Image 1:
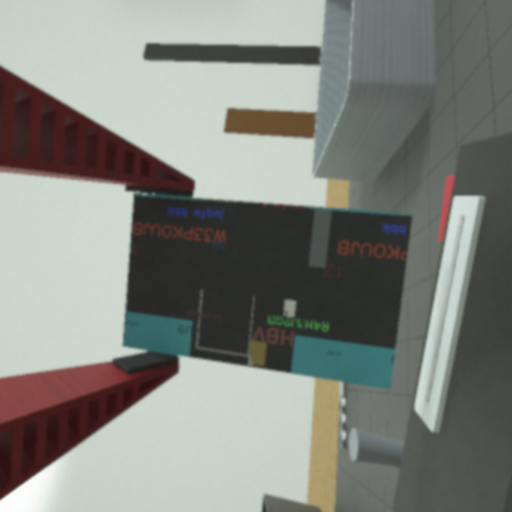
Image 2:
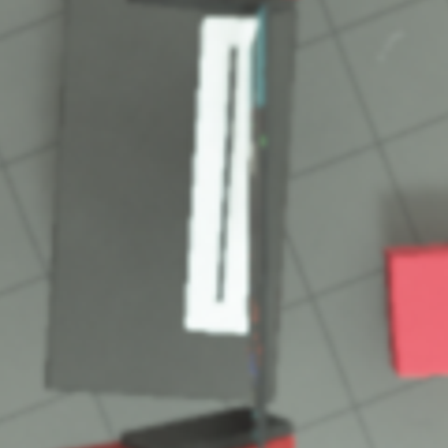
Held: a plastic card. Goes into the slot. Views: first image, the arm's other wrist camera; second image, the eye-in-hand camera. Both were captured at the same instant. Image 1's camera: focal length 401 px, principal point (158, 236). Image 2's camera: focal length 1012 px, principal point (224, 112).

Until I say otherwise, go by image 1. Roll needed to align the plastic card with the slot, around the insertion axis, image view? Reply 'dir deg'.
cw 2.5

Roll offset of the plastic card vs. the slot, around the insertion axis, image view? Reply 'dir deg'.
ccw 2.5

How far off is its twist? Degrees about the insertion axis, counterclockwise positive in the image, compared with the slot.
+2.5

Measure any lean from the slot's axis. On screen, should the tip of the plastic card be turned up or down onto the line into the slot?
down

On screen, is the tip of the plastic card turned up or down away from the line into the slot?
up

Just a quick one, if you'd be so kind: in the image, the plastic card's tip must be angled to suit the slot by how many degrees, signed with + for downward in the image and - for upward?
+1.5°

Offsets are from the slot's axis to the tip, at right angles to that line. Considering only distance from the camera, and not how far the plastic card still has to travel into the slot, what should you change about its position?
Move it closer to the camera

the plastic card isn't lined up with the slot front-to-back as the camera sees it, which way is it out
back, away from the camera

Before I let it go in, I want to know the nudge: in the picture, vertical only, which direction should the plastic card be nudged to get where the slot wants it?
Down

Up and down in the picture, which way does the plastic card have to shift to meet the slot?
Down
